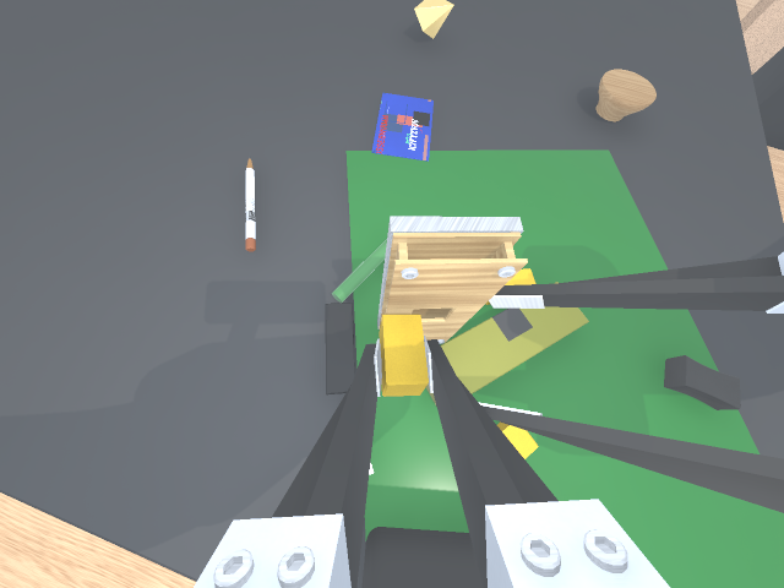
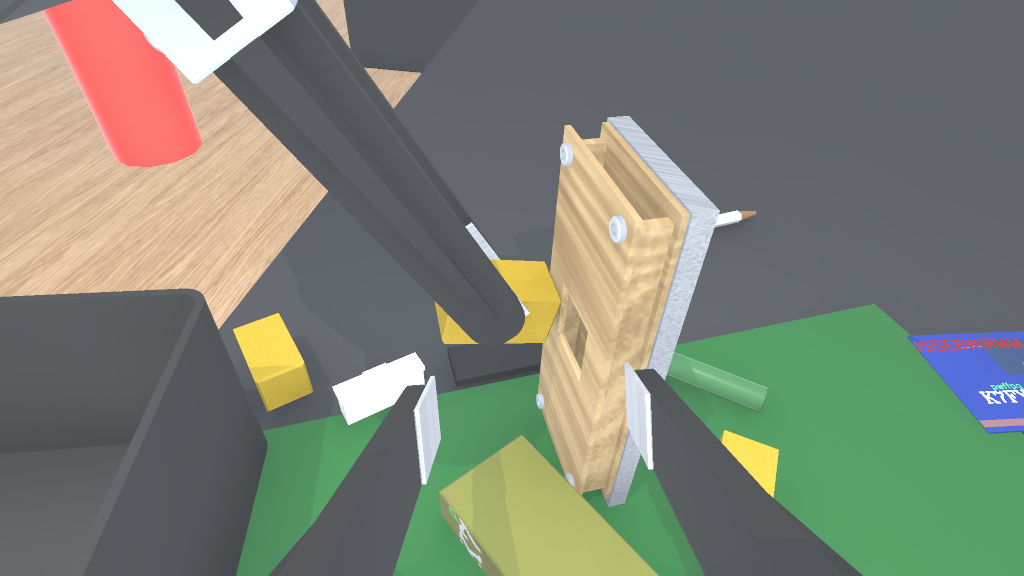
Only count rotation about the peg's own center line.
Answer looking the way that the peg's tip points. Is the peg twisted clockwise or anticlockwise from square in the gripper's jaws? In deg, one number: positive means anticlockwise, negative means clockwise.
-10
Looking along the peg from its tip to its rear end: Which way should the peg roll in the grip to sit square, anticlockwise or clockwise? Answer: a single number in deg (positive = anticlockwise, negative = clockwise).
-10
